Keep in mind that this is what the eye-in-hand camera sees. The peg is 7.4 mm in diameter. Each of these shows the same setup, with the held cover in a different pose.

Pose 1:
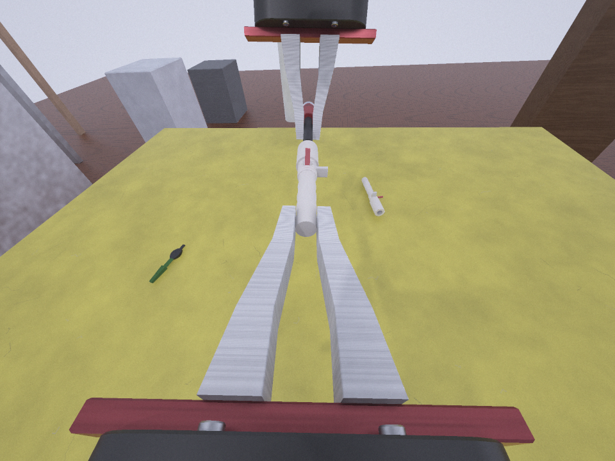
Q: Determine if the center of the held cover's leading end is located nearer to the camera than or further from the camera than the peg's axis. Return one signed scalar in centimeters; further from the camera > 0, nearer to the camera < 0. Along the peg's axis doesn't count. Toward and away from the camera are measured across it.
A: 0.0
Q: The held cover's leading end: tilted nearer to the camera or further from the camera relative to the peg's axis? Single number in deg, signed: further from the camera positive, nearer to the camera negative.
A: 0
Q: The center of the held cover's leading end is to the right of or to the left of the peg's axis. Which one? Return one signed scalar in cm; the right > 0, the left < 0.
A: 0.0
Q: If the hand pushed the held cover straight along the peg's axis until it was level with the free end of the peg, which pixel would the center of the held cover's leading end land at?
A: (307, 143)
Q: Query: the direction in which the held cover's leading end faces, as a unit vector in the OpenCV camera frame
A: [0.01, -0.68, 0.73]

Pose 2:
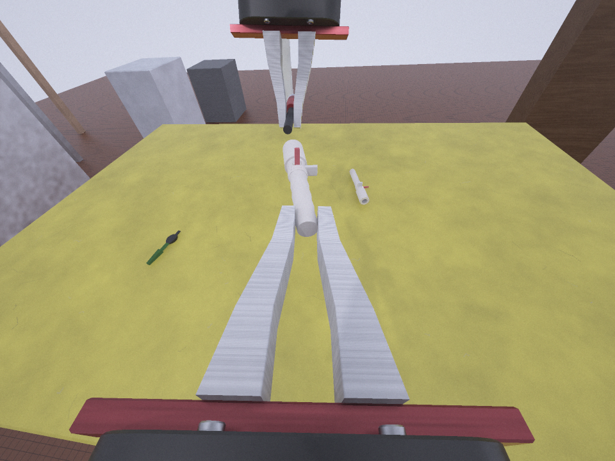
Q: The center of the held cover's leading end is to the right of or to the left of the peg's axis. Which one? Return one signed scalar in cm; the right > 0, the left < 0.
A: 0.6
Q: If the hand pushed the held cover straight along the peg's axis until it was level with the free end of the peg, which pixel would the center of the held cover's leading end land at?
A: (295, 130)
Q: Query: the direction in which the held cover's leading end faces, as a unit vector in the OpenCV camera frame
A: [-0.12, -0.68, 0.72]

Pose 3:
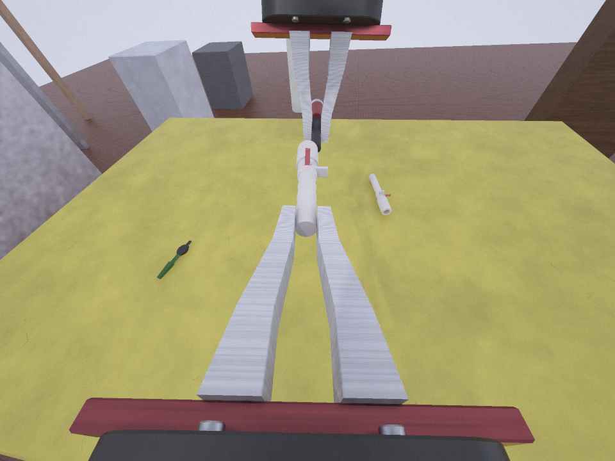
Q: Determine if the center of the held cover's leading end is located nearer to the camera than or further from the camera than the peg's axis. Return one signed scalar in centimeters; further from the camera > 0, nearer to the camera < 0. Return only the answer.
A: 0.0
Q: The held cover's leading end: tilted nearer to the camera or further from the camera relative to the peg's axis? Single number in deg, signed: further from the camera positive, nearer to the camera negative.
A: 3
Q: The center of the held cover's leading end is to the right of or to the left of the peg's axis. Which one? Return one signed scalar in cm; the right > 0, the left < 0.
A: -0.6
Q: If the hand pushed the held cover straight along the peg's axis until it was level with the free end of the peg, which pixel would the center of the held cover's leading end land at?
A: (307, 147)
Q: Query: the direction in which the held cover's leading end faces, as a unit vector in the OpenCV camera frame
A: [0.01, -0.68, 0.73]
